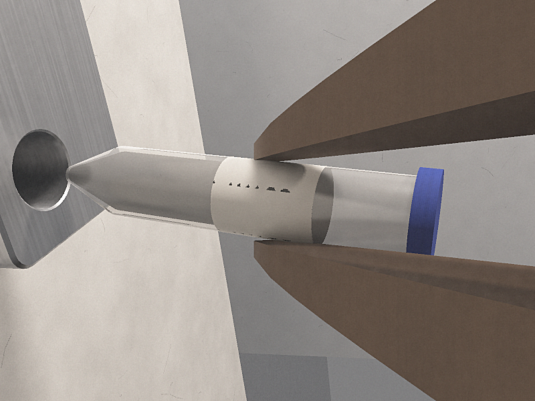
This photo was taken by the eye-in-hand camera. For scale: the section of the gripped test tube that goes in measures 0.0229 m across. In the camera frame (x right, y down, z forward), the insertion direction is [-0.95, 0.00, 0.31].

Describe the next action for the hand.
Tilt the gripped test tube's back end 7 degrees toward the top of the picture and 3 degrees further from the camera, pivoting on its tip. Move the gripped test tube 1.5 mm toward the top of the picture and 5.5 mm nearer to the camera. Then push it straight in.
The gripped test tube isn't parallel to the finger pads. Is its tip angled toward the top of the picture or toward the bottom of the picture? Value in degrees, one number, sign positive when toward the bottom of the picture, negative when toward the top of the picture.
-7
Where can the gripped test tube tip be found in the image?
(71, 174)
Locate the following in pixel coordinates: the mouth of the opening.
(44, 170)
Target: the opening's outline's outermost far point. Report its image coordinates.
(70, 169)
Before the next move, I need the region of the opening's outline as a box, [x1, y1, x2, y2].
[13, 131, 70, 209]
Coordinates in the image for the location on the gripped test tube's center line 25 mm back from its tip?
(132, 182)
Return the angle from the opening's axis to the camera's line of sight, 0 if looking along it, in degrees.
48
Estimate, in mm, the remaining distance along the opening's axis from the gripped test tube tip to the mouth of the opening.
6.6 mm
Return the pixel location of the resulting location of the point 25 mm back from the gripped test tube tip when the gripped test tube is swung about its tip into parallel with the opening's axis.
(135, 173)
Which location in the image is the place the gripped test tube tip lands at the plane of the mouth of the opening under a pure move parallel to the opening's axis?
(55, 174)
